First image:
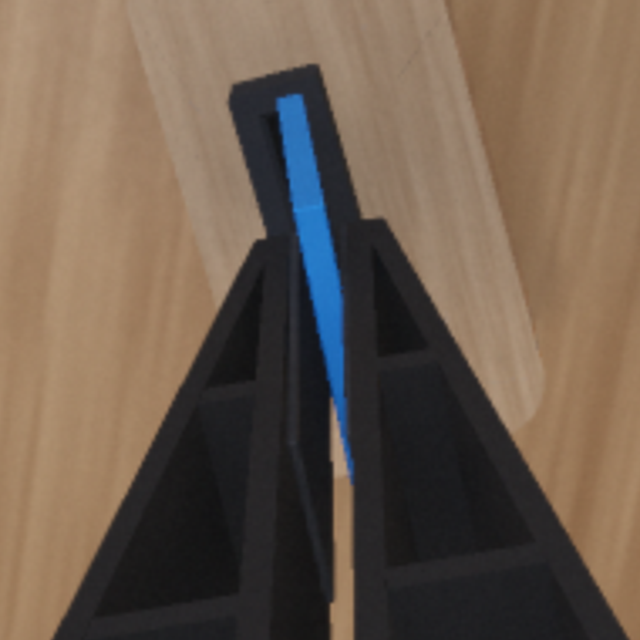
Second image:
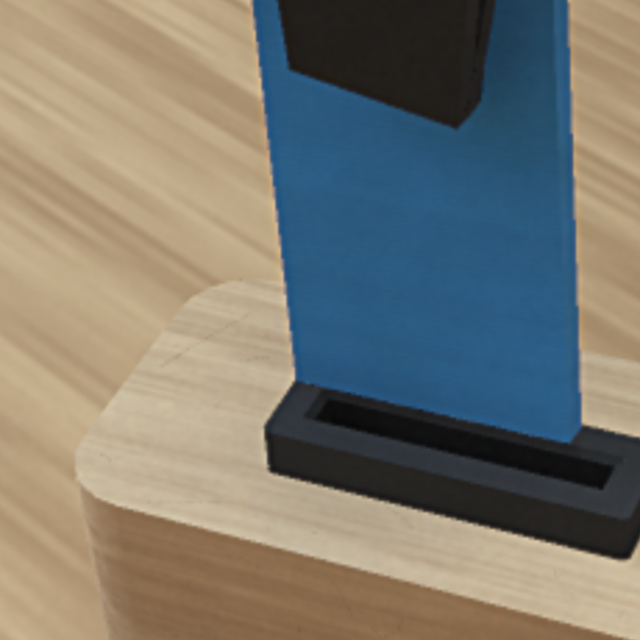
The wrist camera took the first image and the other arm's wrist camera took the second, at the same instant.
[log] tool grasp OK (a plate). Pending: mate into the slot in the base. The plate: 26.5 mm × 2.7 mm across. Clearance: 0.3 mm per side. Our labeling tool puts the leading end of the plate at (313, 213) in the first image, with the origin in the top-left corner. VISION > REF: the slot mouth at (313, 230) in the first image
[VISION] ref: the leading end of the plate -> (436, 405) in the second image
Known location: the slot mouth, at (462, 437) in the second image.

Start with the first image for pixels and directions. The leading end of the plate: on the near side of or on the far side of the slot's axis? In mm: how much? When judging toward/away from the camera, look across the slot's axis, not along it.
Near side, 2.8 mm
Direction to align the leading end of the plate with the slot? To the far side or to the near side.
Far side
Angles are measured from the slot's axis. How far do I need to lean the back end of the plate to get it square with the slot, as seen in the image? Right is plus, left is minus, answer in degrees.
-4°
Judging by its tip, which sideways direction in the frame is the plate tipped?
Left
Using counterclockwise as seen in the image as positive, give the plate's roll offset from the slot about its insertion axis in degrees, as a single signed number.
-4
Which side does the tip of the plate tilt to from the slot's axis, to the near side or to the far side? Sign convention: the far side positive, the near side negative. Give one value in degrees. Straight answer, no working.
5
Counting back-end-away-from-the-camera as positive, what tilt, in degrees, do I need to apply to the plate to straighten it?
5 degrees
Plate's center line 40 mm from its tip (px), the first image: (335, 330)
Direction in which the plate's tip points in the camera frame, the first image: [-0.04, -0.13, 0.99]
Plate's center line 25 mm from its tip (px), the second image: (416, 150)
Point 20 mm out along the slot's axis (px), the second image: (454, 253)
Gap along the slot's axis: 2.2 mm
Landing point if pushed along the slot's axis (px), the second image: (437, 424)
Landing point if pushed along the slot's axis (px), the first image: (314, 206)
